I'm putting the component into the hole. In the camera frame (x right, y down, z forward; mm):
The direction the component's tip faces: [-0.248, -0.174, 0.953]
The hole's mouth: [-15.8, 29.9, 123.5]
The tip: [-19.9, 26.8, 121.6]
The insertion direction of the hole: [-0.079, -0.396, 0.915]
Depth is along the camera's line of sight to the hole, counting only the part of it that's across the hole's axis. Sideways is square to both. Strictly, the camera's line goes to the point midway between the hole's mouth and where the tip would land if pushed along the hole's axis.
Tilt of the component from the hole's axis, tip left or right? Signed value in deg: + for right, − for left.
-8

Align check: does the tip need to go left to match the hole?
No

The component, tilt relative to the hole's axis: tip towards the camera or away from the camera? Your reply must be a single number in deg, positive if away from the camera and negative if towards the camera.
14
